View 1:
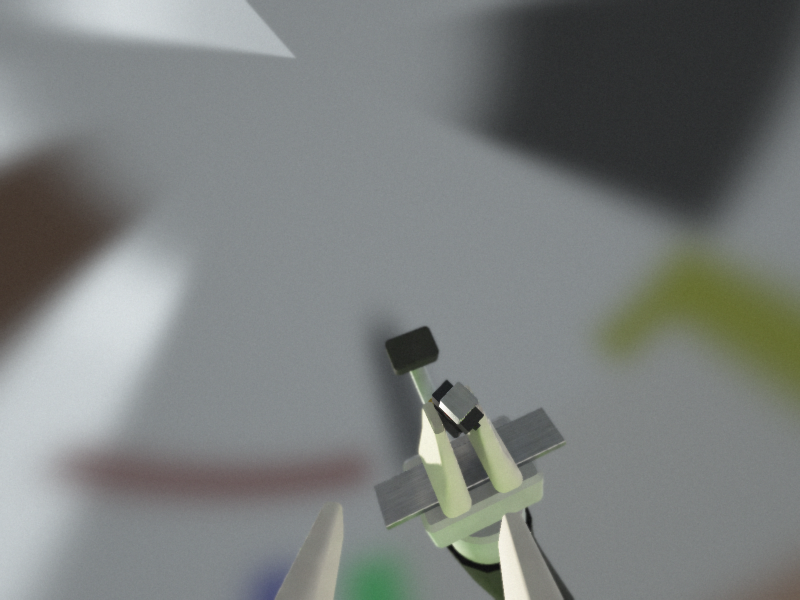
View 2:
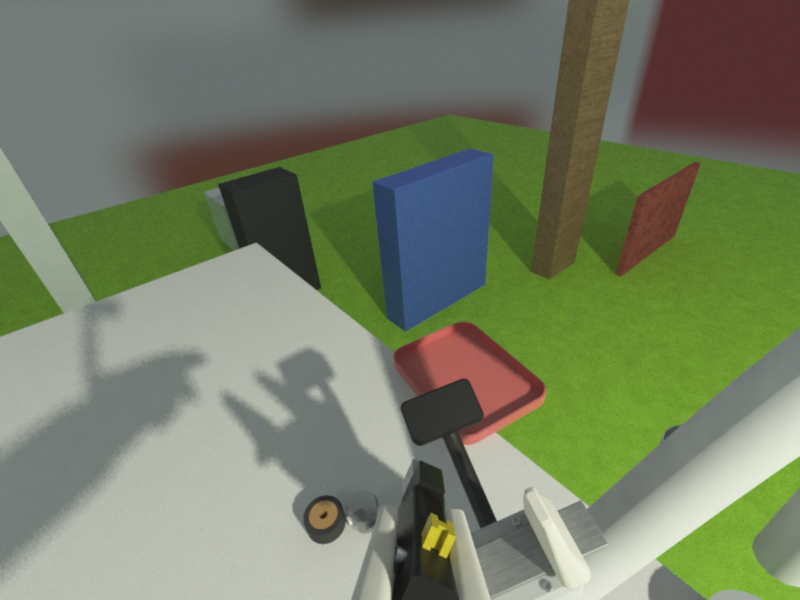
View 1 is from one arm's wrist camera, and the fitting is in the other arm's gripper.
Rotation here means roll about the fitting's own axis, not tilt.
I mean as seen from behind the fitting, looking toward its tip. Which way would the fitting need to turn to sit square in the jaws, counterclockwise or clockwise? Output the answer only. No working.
Counterclockwise
